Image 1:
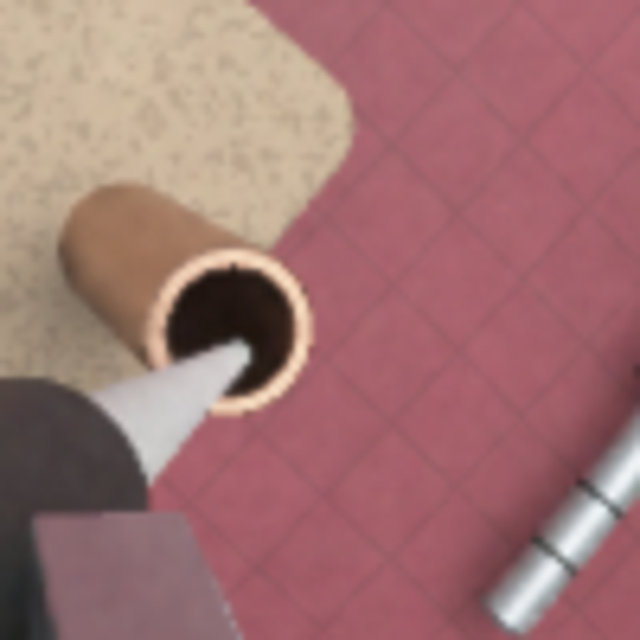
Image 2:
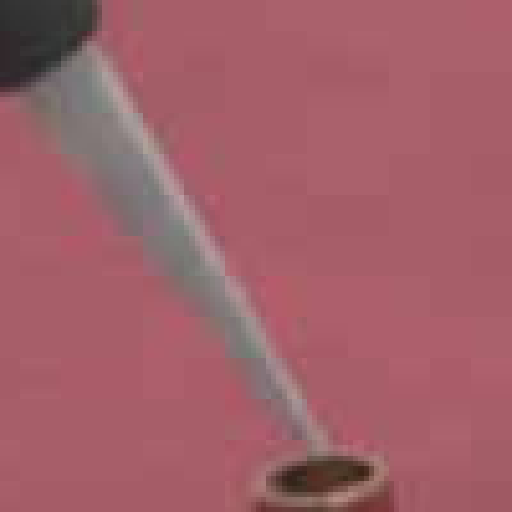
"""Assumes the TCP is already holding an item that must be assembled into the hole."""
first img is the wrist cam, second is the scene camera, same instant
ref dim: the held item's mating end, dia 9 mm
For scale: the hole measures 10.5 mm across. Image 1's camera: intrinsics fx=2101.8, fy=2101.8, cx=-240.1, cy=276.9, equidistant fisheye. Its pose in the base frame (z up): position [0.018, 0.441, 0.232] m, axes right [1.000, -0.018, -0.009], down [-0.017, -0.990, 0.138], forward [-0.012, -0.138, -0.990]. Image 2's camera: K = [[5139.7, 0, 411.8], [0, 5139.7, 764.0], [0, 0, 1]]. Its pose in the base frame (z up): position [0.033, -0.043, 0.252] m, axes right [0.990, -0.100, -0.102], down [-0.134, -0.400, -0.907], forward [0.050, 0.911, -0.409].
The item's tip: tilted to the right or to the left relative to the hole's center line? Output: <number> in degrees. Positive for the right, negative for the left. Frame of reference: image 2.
26.1
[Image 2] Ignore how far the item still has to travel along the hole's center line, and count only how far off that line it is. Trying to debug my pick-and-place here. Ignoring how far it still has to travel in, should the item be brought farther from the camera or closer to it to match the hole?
Farther
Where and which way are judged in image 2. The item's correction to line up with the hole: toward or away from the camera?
Away
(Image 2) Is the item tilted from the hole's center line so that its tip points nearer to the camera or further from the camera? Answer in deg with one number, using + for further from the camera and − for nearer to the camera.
1.5
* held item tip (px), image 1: (238, 353)
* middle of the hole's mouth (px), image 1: (231, 331)
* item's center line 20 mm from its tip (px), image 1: (166, 405)
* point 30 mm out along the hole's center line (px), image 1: (331, 410)
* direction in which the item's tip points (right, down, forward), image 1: [0.45, -0.14, 0.88]
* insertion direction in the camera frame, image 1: [0.01, -0.14, 0.99]
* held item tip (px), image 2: (318, 452)
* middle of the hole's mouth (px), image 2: (321, 476)
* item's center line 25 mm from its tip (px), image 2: (175, 243)
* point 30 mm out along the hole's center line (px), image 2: (286, 175)
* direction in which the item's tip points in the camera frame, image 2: [0.53, 0.75, 0.39]
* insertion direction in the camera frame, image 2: [0.10, 0.91, 0.41]
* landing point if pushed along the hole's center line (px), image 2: (322, 480)
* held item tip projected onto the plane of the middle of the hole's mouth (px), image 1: (230, 347)
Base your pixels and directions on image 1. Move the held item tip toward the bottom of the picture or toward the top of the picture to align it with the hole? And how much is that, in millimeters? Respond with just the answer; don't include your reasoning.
1.2 mm up
